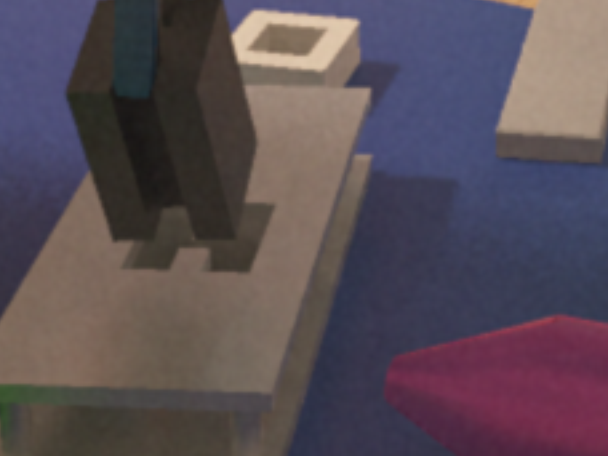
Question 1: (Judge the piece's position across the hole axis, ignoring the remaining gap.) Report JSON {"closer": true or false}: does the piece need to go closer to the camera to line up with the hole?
{"closer": false}
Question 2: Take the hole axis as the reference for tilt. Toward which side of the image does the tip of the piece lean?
Right
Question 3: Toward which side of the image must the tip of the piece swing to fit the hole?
Left
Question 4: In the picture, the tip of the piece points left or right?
right
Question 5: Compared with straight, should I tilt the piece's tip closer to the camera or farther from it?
Closer to the camera.
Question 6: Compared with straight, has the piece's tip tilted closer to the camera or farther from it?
Farther from the camera.
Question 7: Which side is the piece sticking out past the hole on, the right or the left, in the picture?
left
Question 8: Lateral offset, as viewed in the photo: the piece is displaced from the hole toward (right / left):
Left
